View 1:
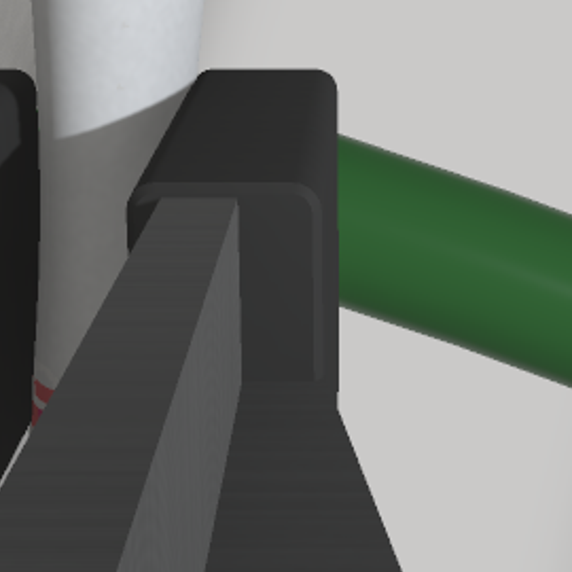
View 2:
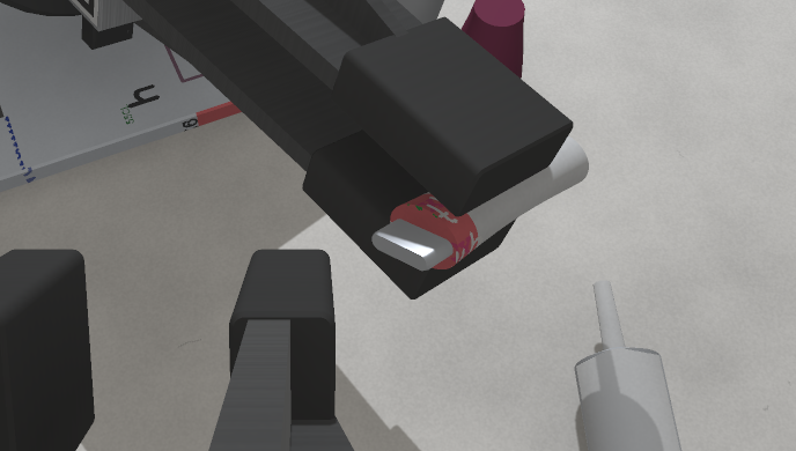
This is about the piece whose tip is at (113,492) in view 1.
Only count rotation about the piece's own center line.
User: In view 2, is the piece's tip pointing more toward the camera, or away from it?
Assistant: toward

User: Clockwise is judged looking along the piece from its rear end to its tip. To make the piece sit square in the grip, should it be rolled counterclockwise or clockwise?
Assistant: counterclockwise

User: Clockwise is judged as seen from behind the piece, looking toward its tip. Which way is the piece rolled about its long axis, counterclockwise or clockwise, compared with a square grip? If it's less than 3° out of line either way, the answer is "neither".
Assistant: clockwise

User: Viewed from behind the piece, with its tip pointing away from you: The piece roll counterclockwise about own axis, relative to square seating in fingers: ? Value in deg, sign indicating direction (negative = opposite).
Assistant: -25
